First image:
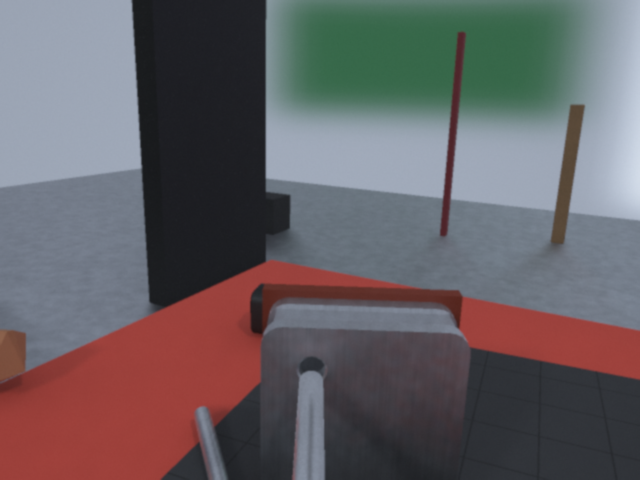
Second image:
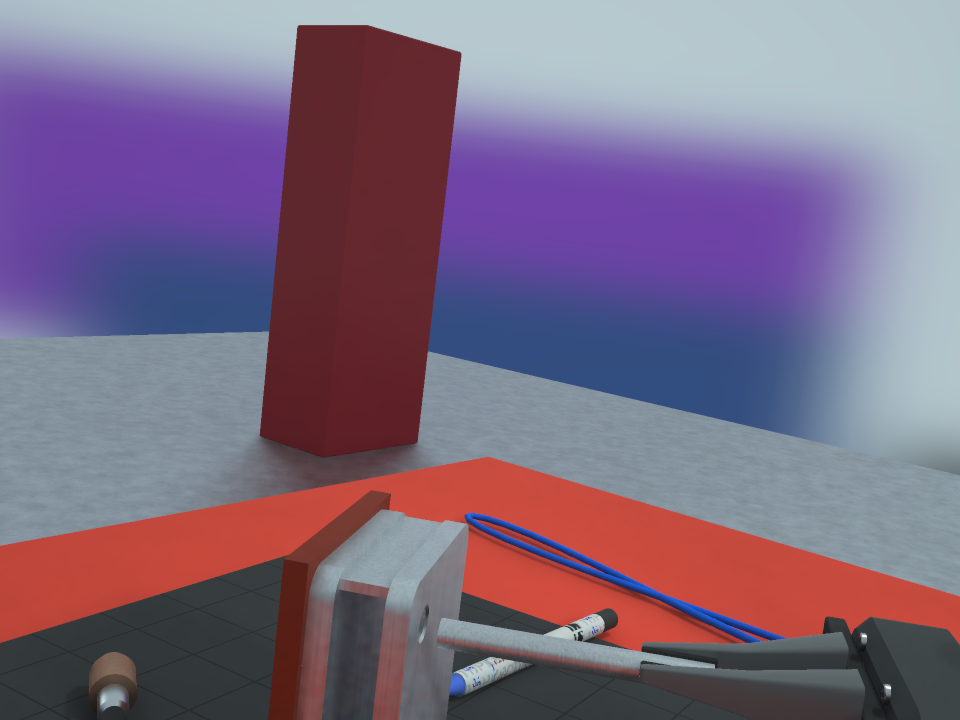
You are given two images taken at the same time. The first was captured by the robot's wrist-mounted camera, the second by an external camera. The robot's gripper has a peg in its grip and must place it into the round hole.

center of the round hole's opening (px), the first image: [311, 370]
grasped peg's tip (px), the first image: [311, 381]
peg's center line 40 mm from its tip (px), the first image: [309, 458]
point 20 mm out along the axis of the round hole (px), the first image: [309, 402]
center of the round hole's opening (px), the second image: [423, 623]
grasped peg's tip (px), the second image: [440, 632]
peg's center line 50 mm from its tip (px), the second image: [622, 664]
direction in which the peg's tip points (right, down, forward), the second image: [-0.98, -0.13, 0.16]
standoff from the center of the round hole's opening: 5 mm
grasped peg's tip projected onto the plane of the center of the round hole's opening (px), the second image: [423, 629]
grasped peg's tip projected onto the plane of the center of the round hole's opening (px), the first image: [311, 374]
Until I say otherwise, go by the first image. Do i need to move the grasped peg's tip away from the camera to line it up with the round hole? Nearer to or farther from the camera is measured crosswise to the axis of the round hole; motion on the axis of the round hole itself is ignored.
no
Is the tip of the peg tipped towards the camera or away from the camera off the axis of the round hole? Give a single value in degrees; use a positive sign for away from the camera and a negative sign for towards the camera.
+1
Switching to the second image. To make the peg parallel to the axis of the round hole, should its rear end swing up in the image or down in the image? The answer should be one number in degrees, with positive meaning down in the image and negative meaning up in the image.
+1
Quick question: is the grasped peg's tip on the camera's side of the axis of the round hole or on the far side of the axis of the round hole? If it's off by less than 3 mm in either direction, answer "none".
none
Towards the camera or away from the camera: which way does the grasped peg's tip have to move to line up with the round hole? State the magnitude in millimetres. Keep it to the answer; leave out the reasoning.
towards, 1 mm
